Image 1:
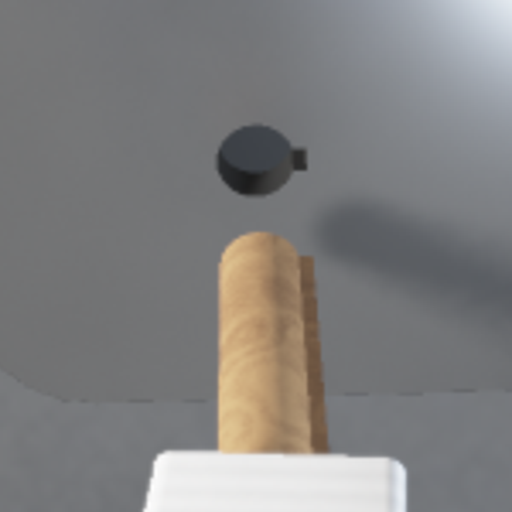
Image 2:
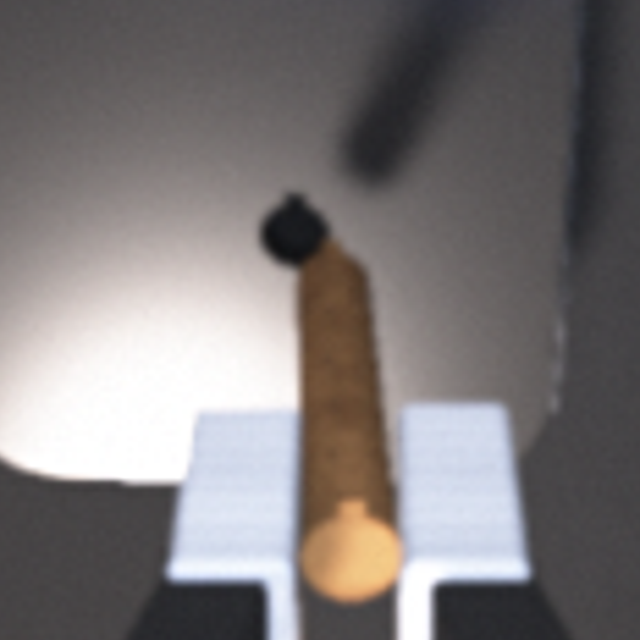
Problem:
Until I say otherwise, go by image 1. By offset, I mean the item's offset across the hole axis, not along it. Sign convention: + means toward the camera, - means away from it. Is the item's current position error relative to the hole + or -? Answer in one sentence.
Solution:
The error is -.
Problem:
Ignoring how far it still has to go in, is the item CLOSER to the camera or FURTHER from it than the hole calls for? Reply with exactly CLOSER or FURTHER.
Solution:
FURTHER
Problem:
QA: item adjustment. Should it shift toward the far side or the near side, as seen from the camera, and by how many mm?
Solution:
Near side, 6.3 mm
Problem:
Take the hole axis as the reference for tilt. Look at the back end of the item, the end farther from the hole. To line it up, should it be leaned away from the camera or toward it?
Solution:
Toward it
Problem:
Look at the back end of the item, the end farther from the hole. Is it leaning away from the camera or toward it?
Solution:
Away
